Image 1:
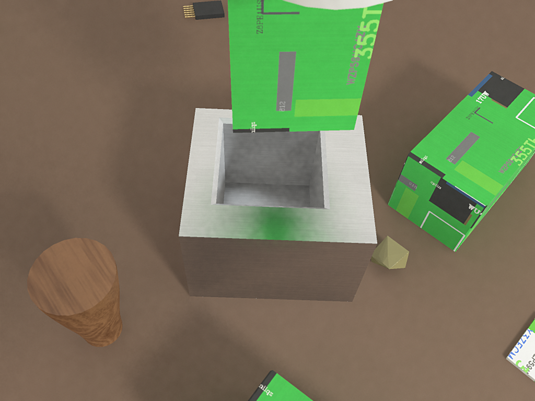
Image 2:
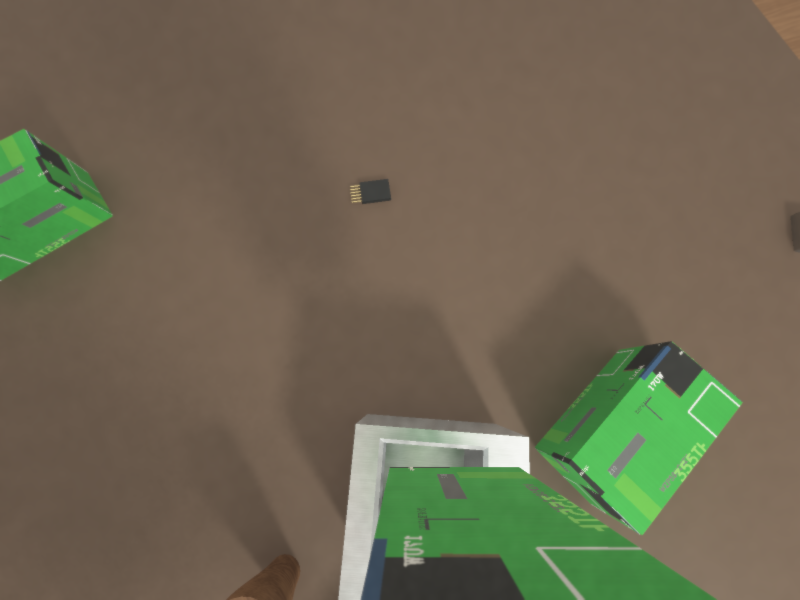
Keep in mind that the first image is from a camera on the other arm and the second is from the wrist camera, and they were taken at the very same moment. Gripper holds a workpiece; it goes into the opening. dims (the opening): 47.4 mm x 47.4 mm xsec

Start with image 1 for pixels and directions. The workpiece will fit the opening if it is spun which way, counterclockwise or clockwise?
clockwise
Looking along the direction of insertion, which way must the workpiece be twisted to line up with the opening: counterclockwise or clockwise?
clockwise
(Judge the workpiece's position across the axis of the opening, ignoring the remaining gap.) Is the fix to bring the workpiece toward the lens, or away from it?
Toward the lens, 2 mm.
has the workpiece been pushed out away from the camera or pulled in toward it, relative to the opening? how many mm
pushed out away from the camera, 2 mm
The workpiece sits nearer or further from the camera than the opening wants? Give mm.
Further, 2 mm.
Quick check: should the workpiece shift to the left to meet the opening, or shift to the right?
It should shift to the left.
